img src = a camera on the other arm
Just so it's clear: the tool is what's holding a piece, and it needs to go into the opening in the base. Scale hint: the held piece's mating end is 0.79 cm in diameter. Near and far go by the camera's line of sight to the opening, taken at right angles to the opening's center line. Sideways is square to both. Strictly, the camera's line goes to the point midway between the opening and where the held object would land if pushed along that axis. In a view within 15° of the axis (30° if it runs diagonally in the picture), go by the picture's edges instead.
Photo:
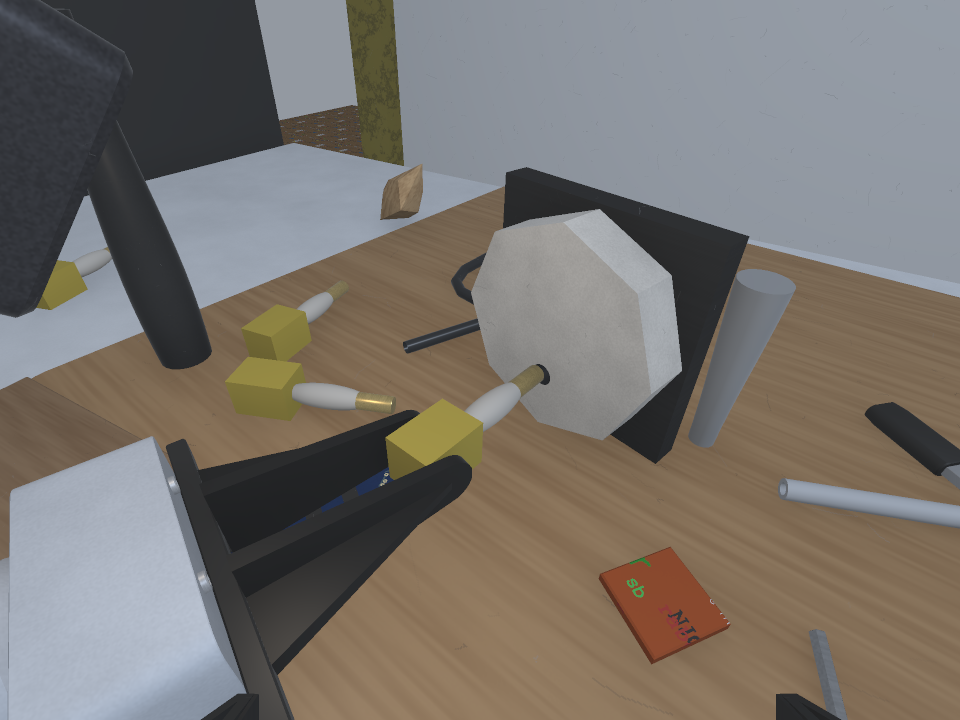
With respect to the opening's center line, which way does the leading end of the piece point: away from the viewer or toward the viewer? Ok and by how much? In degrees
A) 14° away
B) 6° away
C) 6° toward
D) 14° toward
B

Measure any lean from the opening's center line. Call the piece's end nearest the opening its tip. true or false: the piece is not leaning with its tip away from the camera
false

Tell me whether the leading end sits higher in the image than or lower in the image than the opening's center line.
Higher

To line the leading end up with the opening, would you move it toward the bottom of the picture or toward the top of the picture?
Down

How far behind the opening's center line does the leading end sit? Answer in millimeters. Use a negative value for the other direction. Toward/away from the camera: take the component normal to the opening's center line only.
-1.8

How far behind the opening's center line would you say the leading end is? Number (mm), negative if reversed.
-1.8

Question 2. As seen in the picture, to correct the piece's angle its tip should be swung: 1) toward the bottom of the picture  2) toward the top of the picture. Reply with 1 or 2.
1

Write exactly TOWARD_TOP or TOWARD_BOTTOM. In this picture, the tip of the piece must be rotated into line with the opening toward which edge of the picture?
TOWARD_BOTTOM

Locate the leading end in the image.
(536, 373)

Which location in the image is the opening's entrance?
(541, 374)

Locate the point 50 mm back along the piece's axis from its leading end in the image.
(454, 436)

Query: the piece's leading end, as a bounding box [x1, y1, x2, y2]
[528, 364, 544, 381]

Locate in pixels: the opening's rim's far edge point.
(535, 377)

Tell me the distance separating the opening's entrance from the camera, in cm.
21.0 cm

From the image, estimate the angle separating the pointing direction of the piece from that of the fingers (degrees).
13°

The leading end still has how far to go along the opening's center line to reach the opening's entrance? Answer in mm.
3.3 mm

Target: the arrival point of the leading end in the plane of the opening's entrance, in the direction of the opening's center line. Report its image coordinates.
(541, 369)
